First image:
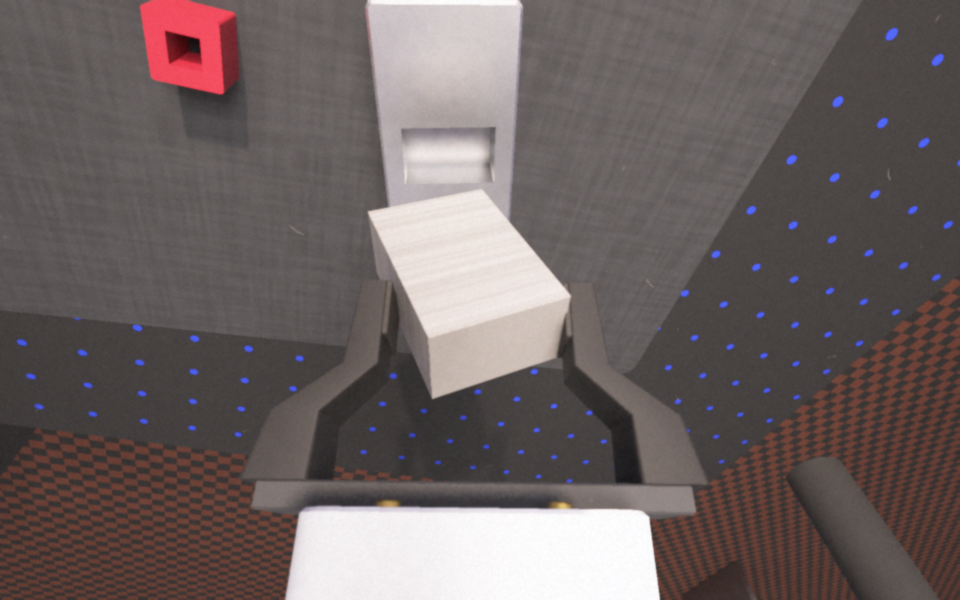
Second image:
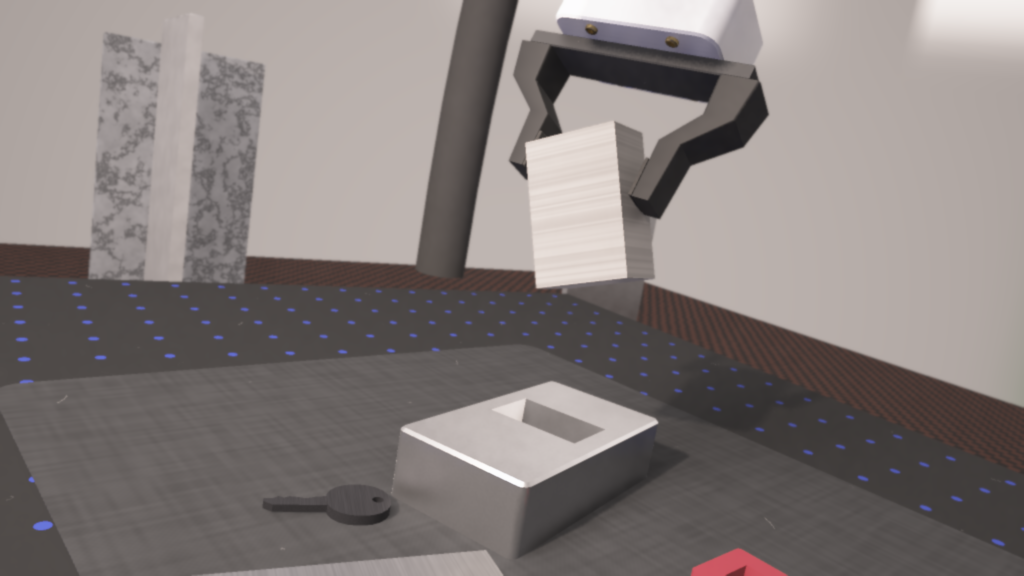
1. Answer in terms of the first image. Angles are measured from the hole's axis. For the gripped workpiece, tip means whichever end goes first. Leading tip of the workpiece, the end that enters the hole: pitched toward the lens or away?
Toward the lens
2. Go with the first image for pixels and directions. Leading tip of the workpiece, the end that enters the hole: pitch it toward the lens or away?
Away
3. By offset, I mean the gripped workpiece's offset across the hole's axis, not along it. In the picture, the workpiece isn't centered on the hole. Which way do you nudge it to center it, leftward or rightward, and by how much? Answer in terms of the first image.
Rightward, 8.6 mm
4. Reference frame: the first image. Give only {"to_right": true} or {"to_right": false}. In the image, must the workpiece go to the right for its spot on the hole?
{"to_right": true}
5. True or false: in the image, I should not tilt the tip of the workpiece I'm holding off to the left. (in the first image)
True
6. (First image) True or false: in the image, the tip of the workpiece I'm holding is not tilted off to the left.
False
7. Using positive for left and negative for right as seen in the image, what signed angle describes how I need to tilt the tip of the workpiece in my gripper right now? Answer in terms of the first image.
-19.1°
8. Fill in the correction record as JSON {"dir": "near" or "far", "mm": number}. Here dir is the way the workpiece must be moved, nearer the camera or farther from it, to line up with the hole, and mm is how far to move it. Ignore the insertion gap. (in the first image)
{"dir": "near", "mm": 1.5}
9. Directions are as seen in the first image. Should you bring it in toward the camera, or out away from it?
In toward the camera
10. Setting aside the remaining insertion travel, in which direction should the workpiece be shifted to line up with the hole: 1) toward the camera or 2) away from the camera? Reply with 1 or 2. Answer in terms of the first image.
1
